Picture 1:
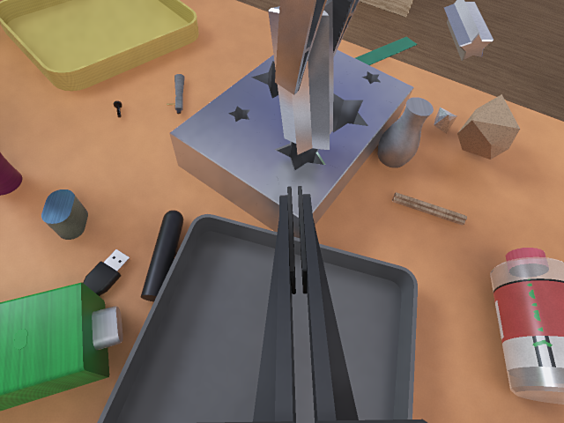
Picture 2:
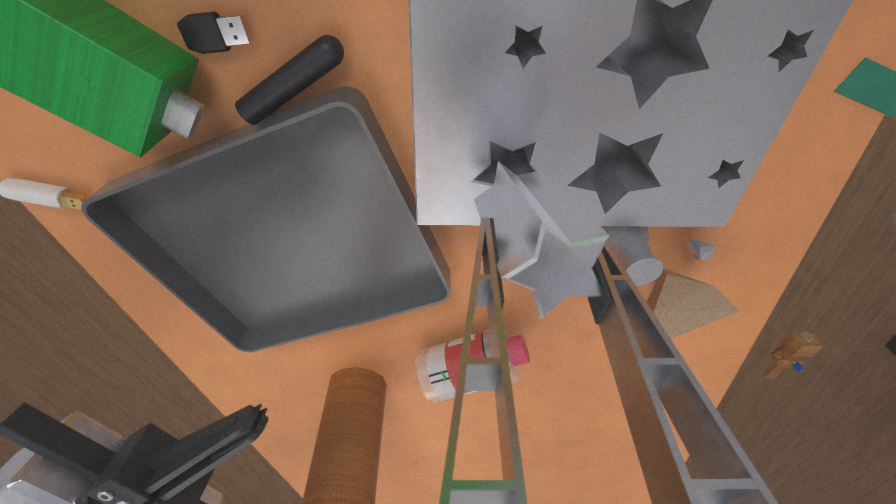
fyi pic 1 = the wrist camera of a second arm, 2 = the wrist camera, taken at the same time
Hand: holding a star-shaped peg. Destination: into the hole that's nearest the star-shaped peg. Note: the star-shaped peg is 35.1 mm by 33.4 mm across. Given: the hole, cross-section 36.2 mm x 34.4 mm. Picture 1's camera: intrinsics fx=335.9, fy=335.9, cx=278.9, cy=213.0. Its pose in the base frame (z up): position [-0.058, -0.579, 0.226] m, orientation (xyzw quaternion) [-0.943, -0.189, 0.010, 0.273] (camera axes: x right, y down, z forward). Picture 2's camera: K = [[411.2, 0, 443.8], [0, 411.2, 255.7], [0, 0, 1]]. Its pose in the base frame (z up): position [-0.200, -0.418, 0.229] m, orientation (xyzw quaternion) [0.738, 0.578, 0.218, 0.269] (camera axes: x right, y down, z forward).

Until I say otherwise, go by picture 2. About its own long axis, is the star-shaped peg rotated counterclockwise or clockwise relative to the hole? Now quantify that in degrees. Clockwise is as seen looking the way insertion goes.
Clockwise, 12 degrees
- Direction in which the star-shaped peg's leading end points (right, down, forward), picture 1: [0.11, 0.66, 0.74]
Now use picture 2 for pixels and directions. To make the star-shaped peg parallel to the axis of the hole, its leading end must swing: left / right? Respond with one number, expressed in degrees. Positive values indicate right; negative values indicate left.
6
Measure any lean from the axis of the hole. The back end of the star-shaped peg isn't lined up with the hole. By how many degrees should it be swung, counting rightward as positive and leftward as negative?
-6°
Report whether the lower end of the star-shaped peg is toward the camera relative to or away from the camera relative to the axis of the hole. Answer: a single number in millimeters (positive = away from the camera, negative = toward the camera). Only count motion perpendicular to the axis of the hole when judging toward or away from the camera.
4
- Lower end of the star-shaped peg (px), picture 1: [310, 140]
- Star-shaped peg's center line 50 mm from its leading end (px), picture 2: [534, 232]
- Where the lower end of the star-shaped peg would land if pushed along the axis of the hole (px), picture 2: [506, 179]
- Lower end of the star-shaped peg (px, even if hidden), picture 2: [510, 194]
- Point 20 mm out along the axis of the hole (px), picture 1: [306, 131]
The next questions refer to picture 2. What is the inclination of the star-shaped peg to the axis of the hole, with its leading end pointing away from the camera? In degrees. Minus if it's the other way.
14
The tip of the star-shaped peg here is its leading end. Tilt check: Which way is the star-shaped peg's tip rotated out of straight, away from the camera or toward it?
The tip is rotated 14° away from the camera.
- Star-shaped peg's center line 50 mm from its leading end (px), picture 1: [306, 71]
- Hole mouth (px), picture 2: [509, 171]
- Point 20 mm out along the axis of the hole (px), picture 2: [515, 191]
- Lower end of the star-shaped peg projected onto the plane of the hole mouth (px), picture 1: [306, 154]
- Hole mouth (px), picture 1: [302, 151]
